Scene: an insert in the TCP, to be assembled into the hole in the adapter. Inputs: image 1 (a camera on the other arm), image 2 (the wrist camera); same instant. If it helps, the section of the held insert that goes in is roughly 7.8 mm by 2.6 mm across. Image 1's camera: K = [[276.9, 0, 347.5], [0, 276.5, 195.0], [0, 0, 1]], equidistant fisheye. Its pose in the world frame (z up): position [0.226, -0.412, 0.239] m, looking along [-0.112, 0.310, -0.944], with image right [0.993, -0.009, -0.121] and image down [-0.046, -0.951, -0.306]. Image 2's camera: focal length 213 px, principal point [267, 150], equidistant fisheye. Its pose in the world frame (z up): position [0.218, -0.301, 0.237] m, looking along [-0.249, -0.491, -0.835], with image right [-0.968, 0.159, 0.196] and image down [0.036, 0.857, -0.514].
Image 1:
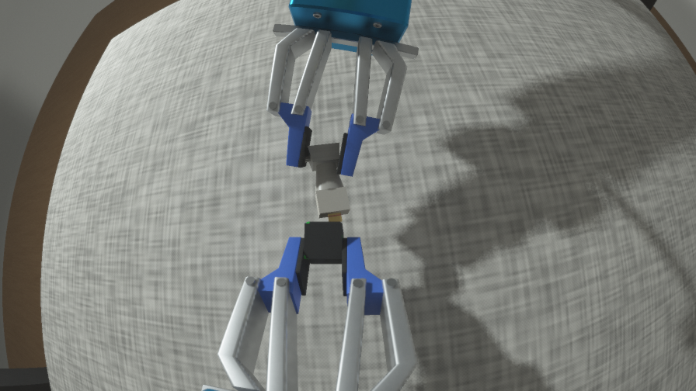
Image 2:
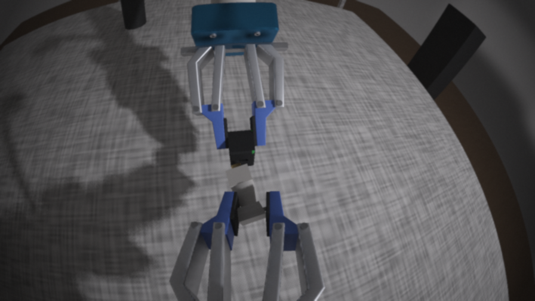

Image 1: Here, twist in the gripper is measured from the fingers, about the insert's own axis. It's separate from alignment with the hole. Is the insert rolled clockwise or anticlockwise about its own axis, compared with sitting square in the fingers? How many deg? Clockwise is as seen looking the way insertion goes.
Can't tell exactly from this view: somewhere between 15.0° clockwise and 20.0° anticlockwise. I'd look again from closer, or from another side.
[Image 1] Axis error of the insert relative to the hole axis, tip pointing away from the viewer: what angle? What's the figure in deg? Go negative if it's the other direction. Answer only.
2.1
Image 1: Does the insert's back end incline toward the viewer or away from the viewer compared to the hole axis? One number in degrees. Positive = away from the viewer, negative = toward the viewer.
-2.1
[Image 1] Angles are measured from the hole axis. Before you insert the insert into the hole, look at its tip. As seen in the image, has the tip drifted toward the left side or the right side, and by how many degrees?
The right side, 10.7 degrees
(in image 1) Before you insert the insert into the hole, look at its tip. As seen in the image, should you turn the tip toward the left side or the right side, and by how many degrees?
The left side, 10.7 degrees
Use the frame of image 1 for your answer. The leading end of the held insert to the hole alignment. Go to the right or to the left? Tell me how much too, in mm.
5.9 mm left
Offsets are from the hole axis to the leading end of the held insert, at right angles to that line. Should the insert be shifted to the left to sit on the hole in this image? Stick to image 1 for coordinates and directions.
Yes
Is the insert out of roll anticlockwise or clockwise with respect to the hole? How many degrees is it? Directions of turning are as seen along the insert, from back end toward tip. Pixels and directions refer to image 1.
Hard to tell from this view: probably between 3.0° anticlockwise and 38.0° anticlockwise. I'd look again from closer, or from another side.
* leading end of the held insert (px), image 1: [335, 222]
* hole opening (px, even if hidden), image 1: [325, 226]
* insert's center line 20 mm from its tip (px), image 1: [329, 189]
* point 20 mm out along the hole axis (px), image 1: [326, 194]
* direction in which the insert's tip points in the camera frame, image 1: [0.19, 0.94, -0.29]
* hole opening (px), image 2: [242, 160]
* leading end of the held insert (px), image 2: [235, 164]
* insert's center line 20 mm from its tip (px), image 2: [242, 187]
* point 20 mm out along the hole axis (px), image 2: [245, 184]
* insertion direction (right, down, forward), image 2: [-0.15, -0.87, 0.46]
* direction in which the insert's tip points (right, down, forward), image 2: [-0.33, -0.82, 0.47]
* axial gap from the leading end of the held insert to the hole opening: 2.8 mm
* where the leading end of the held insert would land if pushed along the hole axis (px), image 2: [235, 161]
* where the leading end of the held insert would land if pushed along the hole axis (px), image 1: [335, 226]
